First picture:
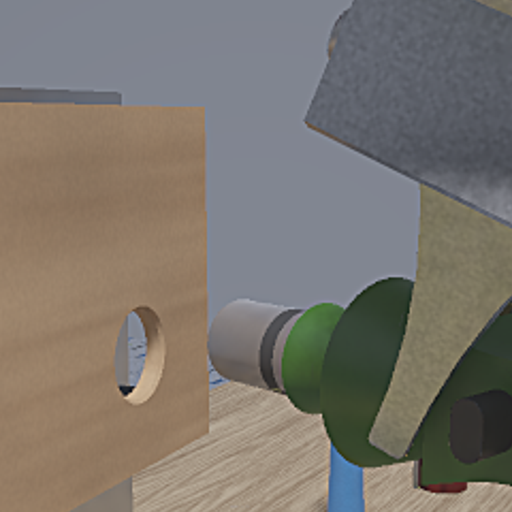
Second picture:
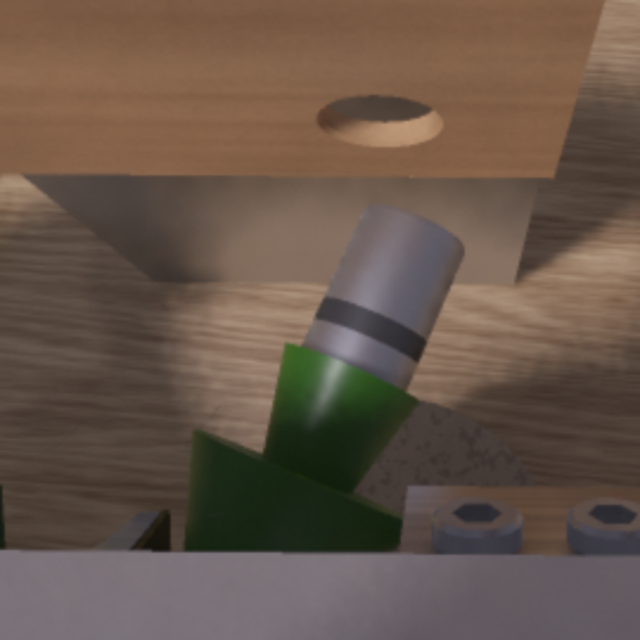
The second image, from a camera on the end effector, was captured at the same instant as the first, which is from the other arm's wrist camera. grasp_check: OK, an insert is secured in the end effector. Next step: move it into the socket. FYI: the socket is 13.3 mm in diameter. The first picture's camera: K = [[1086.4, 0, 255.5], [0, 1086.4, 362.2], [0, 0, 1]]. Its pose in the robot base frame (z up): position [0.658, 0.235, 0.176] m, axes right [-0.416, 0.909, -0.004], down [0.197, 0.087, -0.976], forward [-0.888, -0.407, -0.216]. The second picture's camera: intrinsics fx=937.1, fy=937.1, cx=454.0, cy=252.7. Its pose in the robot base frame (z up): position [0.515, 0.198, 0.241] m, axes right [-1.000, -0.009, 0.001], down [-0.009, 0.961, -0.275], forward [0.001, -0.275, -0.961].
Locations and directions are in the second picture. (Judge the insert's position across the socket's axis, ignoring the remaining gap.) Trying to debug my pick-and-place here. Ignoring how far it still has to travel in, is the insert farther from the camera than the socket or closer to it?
Closer

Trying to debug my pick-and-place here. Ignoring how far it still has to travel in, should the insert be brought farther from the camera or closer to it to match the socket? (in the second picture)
Farther

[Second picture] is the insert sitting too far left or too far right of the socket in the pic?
too far right

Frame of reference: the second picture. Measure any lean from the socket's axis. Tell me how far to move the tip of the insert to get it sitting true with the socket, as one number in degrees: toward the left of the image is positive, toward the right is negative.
22°

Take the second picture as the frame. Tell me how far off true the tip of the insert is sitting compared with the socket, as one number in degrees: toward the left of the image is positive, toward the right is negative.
-22°

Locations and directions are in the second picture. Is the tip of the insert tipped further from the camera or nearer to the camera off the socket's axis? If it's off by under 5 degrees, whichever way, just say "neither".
neither
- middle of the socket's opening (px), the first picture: (140, 355)
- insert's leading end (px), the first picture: (236, 339)
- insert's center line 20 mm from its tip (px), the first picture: (339, 363)
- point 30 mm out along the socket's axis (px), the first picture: (333, 373)
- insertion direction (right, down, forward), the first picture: [-0.91, -0.09, 0.41]
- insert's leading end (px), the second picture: (415, 228)
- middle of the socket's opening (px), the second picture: (380, 122)
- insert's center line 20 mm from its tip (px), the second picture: (339, 402)
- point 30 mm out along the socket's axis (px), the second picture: (371, 386)
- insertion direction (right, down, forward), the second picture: [0.01, -0.96, 0.27]
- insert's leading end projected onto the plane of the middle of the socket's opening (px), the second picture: (418, 113)
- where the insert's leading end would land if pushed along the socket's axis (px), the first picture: (155, 332)
